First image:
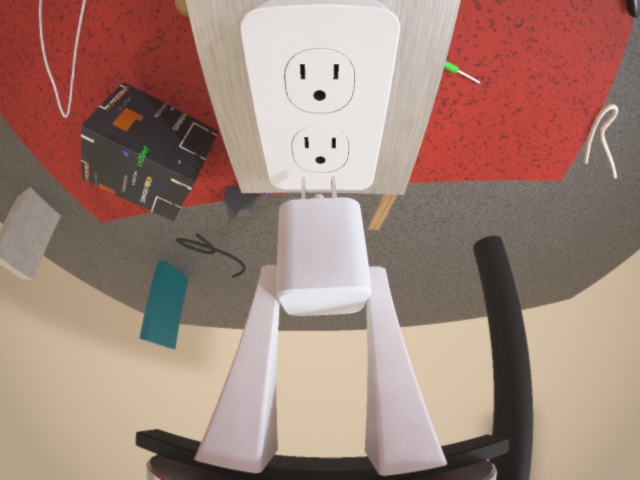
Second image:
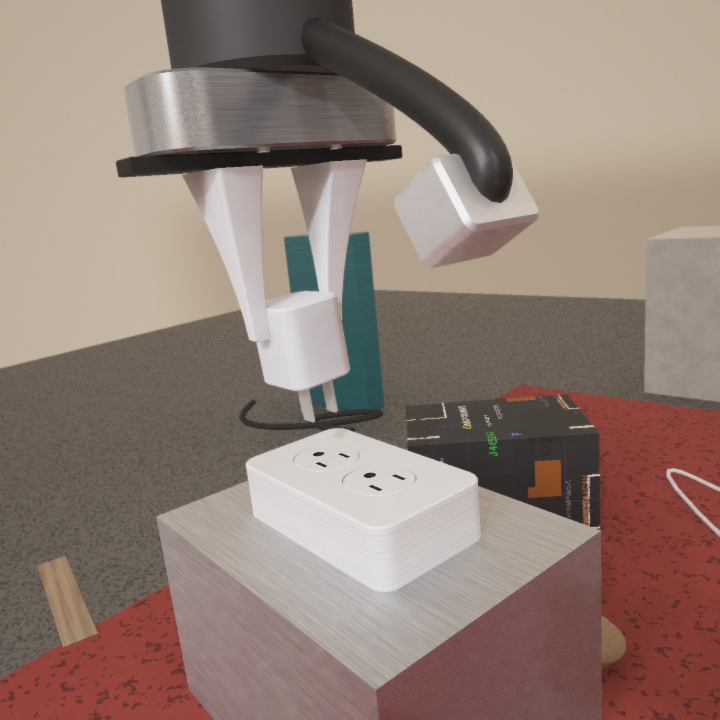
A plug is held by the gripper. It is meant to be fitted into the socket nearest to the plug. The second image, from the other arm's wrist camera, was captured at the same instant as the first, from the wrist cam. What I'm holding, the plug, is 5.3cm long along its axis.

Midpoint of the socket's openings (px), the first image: [320, 151]
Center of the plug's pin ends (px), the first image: [318, 188]
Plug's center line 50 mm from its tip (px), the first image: [323, 297]
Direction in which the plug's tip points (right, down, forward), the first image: [-0.06, -0.87, 0.50]
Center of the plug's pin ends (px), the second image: [314, 414]
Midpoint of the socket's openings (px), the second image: [326, 457]
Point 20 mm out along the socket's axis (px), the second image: [321, 415]
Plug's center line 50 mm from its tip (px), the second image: [293, 306]
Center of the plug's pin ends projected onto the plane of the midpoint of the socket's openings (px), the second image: [319, 453]
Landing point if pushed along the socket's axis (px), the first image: [319, 159]

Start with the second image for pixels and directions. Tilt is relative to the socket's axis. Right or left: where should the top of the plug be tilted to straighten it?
right

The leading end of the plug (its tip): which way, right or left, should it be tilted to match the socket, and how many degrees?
Left, 4°

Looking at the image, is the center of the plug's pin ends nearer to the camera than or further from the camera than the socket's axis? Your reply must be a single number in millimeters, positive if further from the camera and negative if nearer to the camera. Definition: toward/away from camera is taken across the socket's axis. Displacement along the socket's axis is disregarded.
5

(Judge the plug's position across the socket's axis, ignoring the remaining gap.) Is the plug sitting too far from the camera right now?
Yes

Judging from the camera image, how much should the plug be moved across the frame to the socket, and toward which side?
3 mm toward the right

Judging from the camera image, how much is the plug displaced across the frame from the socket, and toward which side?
3 mm toward the left

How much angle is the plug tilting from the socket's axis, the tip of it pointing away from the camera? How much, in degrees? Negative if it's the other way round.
1
